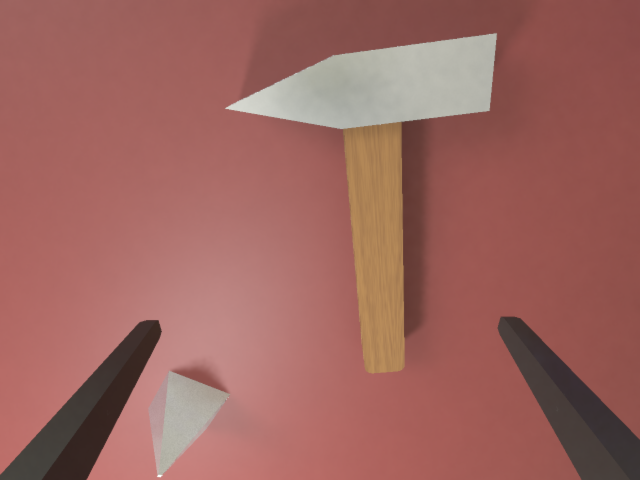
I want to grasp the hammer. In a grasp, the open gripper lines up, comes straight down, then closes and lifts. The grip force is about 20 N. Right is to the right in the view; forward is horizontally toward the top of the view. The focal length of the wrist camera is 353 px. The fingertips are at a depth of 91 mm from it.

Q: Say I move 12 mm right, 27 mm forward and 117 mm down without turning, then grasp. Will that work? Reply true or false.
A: true

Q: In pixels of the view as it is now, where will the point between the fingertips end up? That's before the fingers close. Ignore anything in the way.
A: [349, 130]
